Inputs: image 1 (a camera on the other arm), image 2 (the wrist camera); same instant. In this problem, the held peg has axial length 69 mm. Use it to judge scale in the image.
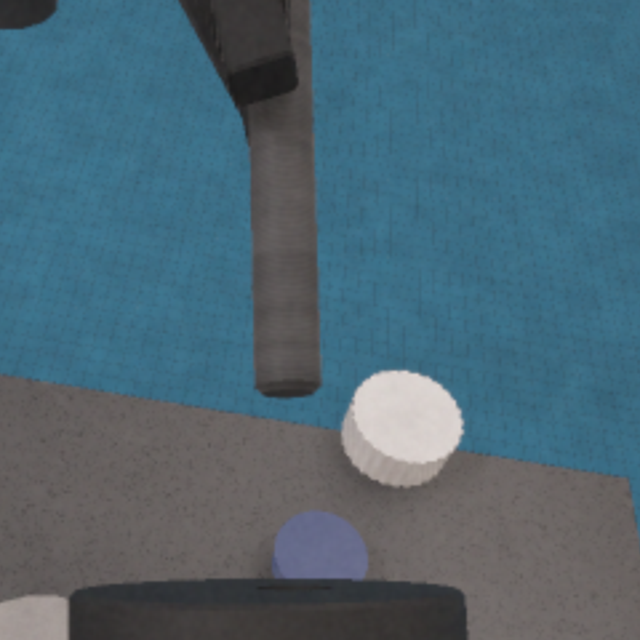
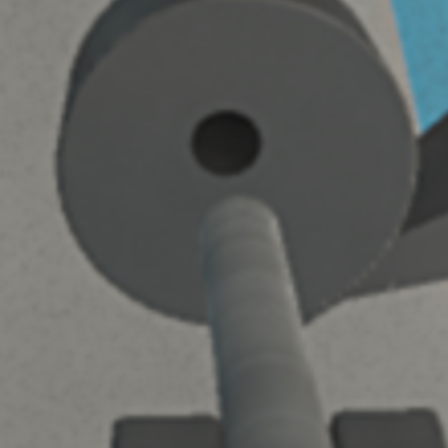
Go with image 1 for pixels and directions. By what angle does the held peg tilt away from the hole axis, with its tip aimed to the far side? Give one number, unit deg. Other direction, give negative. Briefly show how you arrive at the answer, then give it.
If it were straight, the held peg would be seen about 100° from end-on
It's seen about 100° from end-on
Its back end leans 100 - 100 = 0°
=> 0
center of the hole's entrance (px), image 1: [294, 587]
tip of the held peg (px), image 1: [287, 393]
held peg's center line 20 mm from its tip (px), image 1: [284, 252]
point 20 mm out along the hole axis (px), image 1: [289, 436]
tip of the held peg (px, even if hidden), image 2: [237, 228]
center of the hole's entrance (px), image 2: [226, 143]
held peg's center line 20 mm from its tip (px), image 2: [253, 314]
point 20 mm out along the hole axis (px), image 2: [236, 205]
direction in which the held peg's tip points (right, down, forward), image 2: [-0.02, -0.29, 0.96]
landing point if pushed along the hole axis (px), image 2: [224, 144]
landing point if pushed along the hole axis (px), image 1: [293, 587]
